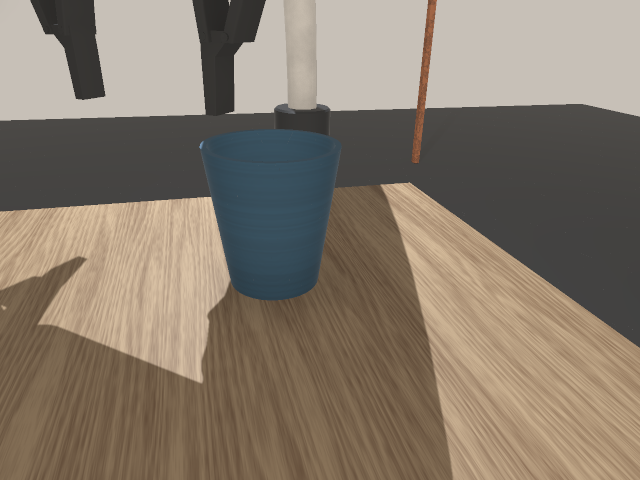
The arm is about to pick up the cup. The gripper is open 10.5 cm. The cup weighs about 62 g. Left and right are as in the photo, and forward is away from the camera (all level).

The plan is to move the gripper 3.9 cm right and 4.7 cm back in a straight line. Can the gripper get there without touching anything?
Yes.
